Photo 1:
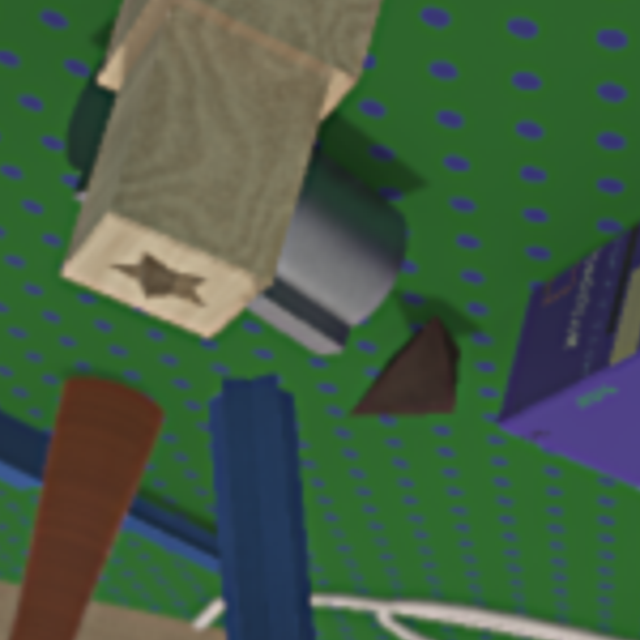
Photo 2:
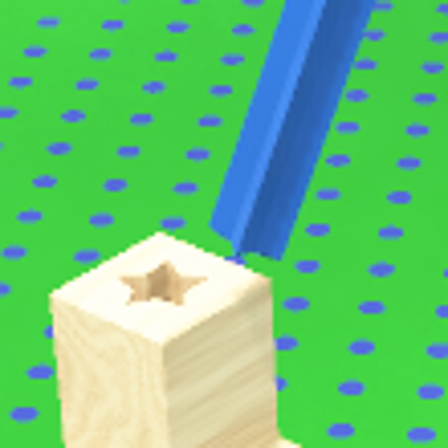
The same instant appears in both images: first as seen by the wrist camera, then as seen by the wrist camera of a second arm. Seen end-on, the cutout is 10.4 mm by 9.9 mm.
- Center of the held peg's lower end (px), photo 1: (250, 387)
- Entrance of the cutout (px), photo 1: (162, 281)
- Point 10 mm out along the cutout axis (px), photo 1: (133, 376)
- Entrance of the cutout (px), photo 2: (160, 284)
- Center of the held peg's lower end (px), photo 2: (247, 241)
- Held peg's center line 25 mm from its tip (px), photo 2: (319, 37)
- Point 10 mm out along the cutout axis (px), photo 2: (154, 199)
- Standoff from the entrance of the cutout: 7.6 mm
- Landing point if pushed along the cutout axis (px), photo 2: (250, 305)
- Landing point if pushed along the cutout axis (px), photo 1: (271, 315)

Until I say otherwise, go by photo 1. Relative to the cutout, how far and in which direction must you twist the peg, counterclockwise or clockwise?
Twist it 23° clockwise.

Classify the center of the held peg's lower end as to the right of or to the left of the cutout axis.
Right

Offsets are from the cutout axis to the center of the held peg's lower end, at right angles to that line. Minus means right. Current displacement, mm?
-10.8 mm

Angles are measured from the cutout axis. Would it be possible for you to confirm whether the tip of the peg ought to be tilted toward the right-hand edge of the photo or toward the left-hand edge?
It ought to be tilted toward the right-hand edge.

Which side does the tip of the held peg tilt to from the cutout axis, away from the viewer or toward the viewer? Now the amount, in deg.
Away, 5 degrees

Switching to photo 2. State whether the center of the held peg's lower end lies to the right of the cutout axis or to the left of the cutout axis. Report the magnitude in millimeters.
Right, 9.4 mm

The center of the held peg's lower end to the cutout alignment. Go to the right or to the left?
Left
